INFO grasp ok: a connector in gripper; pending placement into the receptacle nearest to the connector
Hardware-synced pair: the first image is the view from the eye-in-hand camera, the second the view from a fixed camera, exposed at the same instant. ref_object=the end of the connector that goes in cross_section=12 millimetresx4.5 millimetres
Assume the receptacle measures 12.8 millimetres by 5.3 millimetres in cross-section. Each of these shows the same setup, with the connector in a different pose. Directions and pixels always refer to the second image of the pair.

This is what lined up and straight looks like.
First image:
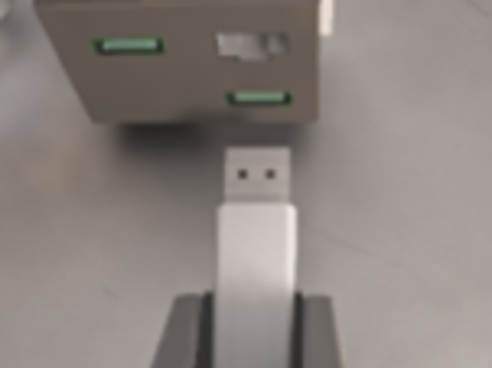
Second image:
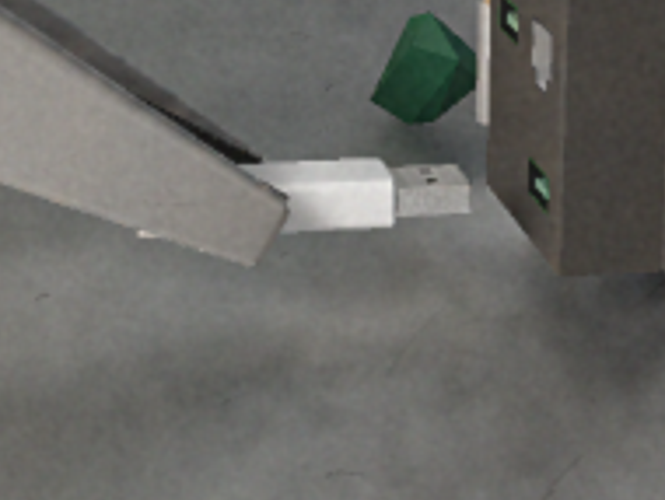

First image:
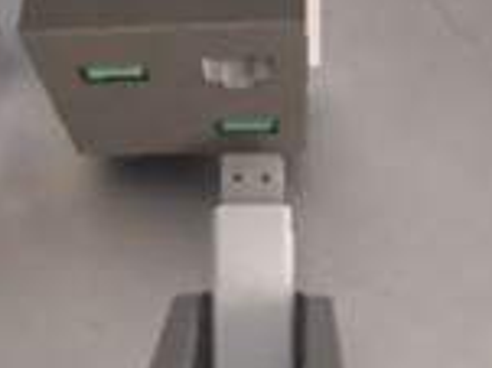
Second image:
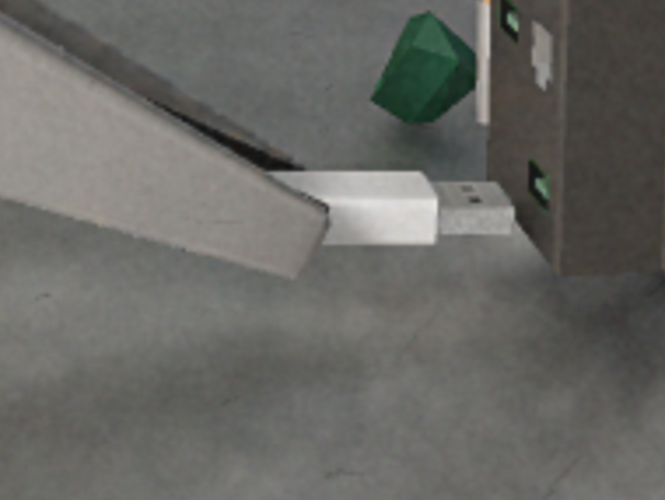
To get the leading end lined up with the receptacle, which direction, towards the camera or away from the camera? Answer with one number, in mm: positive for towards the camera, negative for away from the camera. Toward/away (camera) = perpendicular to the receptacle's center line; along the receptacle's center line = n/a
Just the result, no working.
0.1

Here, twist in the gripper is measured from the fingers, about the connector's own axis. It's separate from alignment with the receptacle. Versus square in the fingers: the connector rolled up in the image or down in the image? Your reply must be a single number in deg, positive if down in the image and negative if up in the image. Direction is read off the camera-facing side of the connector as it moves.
4

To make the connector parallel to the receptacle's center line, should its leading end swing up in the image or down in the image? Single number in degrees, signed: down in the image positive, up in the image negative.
-3

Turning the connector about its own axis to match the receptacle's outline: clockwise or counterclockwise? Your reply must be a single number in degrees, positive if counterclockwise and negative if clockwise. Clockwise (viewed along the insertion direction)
4

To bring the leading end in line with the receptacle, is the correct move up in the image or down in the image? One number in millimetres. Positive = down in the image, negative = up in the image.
-3.4
